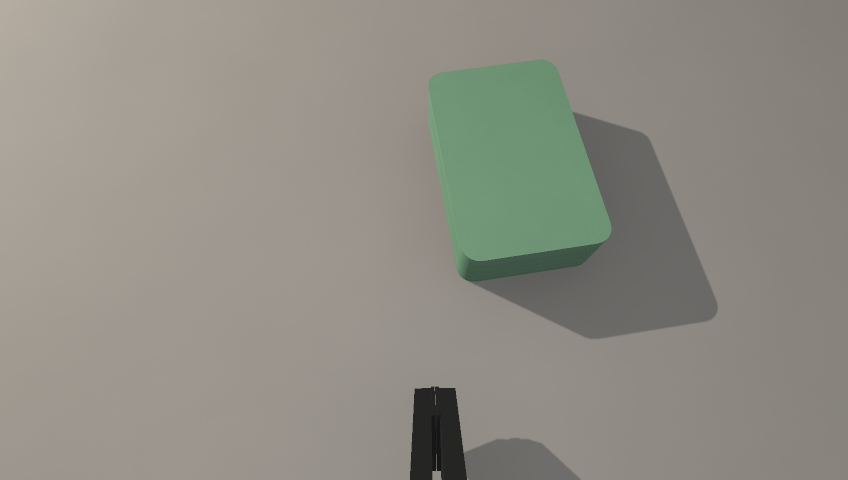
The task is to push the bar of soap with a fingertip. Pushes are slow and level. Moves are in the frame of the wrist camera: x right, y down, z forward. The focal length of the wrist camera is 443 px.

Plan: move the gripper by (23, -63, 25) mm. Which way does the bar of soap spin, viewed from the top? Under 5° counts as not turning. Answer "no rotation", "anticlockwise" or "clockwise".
no rotation

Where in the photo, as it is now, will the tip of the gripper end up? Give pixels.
(490, 233)

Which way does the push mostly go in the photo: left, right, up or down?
up

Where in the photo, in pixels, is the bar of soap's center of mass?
(507, 167)

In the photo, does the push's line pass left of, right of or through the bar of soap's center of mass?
Through it
